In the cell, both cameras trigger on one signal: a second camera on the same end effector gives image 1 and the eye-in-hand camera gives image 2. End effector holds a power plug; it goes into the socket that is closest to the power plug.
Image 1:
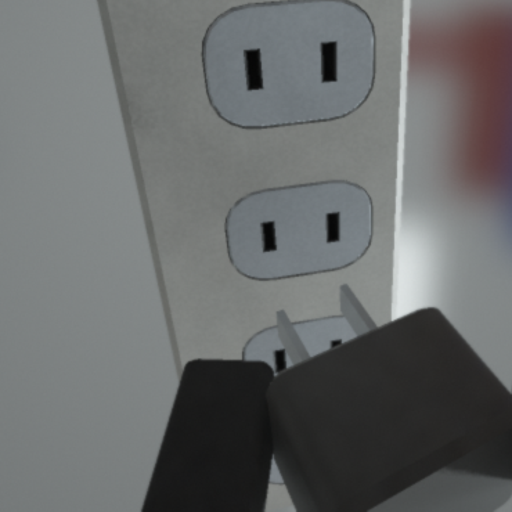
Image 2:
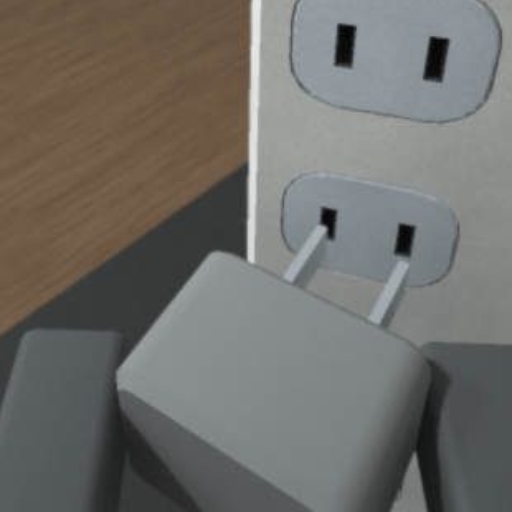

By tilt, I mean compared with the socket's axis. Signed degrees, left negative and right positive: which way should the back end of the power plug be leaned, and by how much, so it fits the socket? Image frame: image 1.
-16°
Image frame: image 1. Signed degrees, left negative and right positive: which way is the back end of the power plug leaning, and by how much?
+16°
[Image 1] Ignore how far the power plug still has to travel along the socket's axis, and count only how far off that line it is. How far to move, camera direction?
7.6 mm toward the camera.
